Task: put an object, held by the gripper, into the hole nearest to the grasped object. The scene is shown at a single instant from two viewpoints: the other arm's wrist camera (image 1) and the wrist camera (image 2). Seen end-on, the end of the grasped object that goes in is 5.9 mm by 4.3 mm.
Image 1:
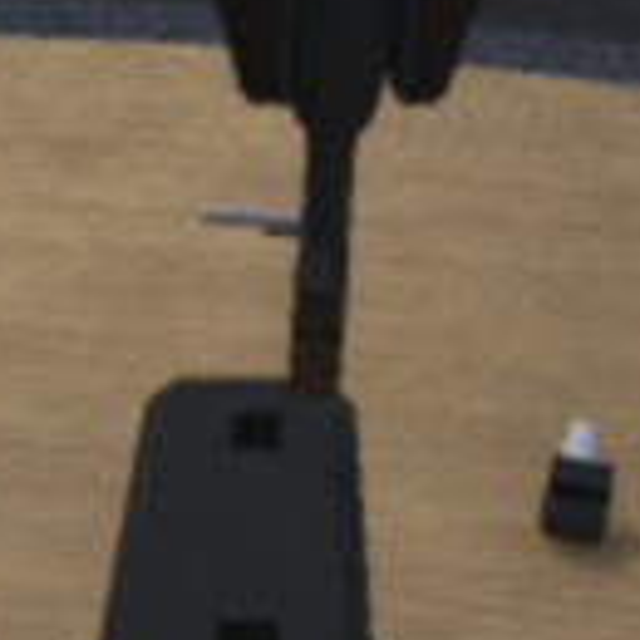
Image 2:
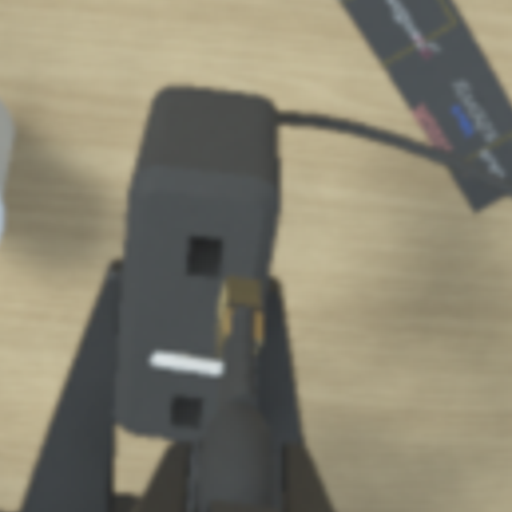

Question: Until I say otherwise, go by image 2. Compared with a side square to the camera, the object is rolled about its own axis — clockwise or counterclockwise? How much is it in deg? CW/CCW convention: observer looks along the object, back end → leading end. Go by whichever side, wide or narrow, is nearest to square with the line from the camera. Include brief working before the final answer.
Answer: Across its leading end, its midline runs from (222, 292) to (255, 298)
Square to the camera, that would run from (221, 295) to (256, 295)
So it's rolled about 10° clockwise
=> clockwise, 10 deg

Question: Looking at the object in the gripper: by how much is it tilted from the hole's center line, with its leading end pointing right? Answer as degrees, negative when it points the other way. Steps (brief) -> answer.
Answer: Leading end at (238, 295)
30 mm back along its center line: (236, 474)
If it were straight, that would be at (231, 467)
The difference has a component of 5.7 px right
At about 9.94 px/mm, that's 5.7 / 9.94 = 0.6 mm
Its back end leans asin(0.6 / 30) = 1° that way, so its leading end points left
=> -1

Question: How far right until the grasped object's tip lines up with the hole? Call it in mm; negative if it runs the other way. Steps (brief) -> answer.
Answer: Leading end at (238, 295), hole at (204, 257)
Gap along the axis ≈ 6.0 mm
Pushed straight in, it lands at (240, 268)
Its miss has a component of 36.2 px right
Scale that way ≈ 7.75 px/mm
Offset = 36.2 / 7.75 = 4.7 mm
=> -4.7

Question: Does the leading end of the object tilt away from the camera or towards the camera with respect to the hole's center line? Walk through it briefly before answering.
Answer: Leading end at (238, 295)
30 mm back along its center line: (236, 474)
If it were straight, that would be at (231, 467)
The difference has a component of 6.3 px away from the camera
At about 6.79 px/mm, that's 6.3 / 6.79 = 0.9 mm
Its back end leans asin(0.9 / 30) = 2° that way, so its leading end points towards the camera
=> towards
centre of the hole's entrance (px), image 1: (258, 430)
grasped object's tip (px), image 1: (315, 379)
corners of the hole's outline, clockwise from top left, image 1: (233, 410), (284, 411), (283, 450), (230, 449)
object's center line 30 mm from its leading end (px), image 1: (338, 27)
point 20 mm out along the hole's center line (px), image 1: (261, 216)
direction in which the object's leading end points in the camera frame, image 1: [-0.04, 0.83, 0.56]
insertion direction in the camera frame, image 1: [-0.02, 0.85, 0.53]
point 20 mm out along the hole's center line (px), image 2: (194, 354)
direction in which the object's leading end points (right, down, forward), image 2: [-0.02, -0.57, 0.82]
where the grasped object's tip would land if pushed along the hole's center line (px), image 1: (312, 439)
